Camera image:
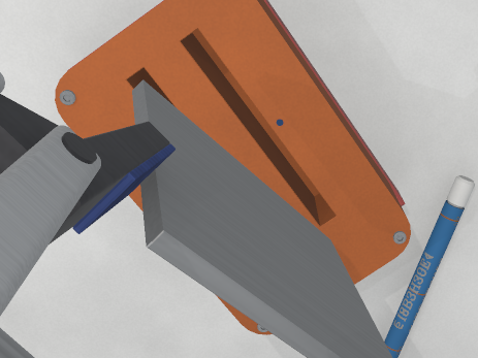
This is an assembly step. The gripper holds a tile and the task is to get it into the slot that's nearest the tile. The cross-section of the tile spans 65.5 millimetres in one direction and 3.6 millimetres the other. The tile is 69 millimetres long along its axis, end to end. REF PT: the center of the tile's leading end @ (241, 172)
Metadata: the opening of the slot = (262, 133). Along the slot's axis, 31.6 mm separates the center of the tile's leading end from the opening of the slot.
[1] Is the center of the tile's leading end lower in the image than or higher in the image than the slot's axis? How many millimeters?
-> 1 mm lower

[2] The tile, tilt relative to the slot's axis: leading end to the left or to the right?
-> left

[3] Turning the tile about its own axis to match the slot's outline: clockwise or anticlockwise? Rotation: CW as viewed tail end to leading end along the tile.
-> clockwise

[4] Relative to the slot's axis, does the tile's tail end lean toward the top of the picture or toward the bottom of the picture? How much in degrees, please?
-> 8° down

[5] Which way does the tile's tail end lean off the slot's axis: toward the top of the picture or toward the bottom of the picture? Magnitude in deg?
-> 8° down
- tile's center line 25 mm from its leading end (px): (259, 220)
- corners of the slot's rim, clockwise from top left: (180, 41), (197, 28), (336, 216), (320, 226)
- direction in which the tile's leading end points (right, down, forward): [-0.29, -0.48, 0.83]
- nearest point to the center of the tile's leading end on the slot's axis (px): (262, 166)
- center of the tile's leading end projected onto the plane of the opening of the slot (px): (244, 139)
